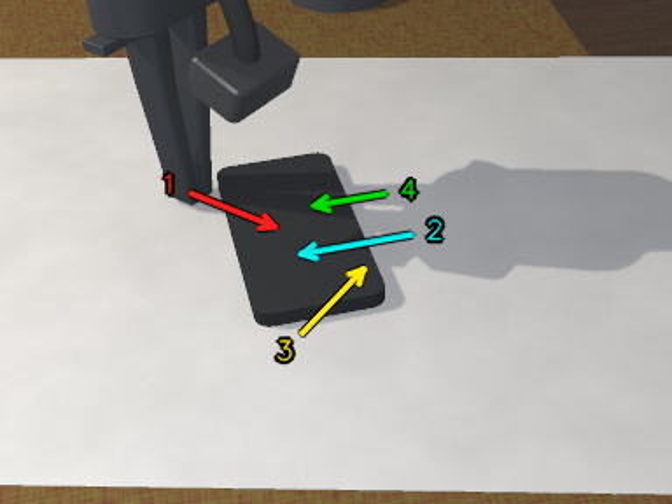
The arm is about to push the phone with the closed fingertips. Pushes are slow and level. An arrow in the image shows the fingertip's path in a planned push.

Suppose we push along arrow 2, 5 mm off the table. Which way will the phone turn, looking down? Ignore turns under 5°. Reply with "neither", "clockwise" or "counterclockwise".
clockwise
